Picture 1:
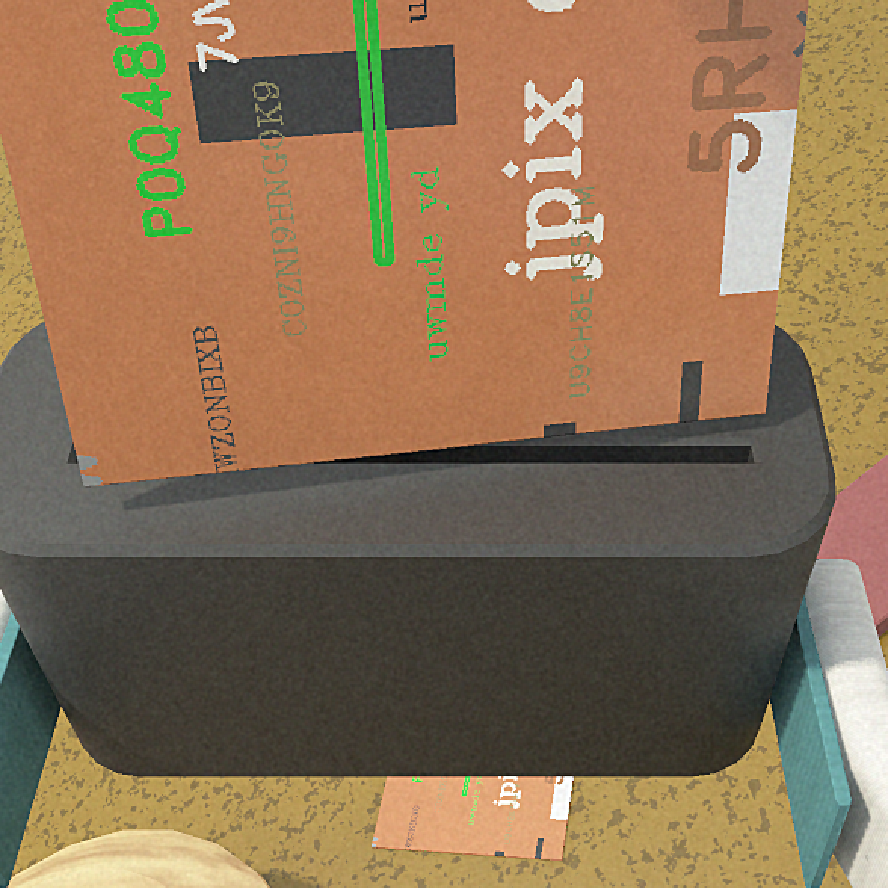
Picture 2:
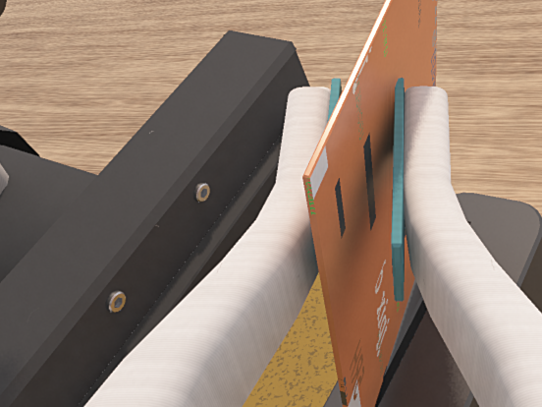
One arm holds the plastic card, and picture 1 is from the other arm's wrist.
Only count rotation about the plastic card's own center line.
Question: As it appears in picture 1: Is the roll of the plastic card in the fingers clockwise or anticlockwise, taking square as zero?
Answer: Clockwise

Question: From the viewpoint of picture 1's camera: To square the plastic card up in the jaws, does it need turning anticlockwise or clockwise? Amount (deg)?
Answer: Anticlockwise, 16°
